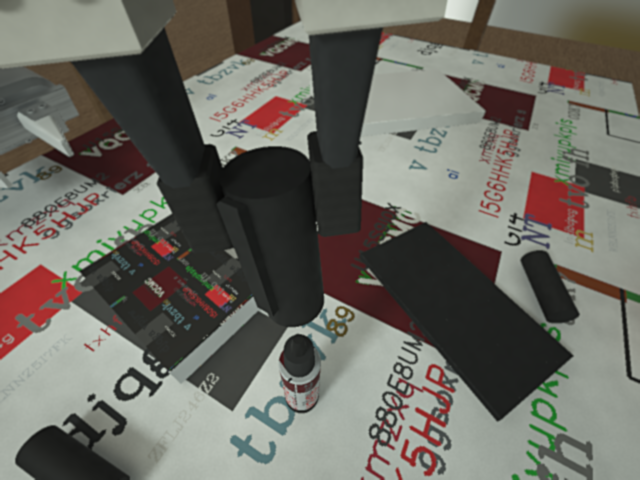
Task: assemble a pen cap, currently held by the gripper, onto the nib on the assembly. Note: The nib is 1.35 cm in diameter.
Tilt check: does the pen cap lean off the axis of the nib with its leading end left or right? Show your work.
Leading end at (294, 300)
30 mm back along its center line: (279, 231)
If it were straight, that would be at (290, 237)
The difference has a component of 10.7 px left
At about 4.24 px/mm, that's 10.7 / 4.24 = 2.5 mm
Its rear end leans asin(2.5 / 30) = 5° that way, so its leading end points right
=> Right
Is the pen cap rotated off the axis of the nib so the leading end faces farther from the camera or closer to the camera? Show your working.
If it were straight, the pen cap would be seen about 29° from end-on
It's seen about 34° from end-on
Its rear end leans 34 - 29 = 5° farther from the camera, so its leading end points closer to the camera
=> Closer
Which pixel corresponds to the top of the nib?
(298, 338)
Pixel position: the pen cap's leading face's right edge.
(324, 296)
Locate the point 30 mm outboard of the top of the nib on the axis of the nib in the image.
(295, 298)
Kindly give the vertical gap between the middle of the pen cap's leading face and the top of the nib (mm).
28.2
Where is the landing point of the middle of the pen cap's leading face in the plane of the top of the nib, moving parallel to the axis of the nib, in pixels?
(297, 338)
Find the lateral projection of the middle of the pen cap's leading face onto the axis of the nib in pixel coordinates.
(295, 301)
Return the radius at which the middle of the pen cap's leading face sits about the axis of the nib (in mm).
0.2
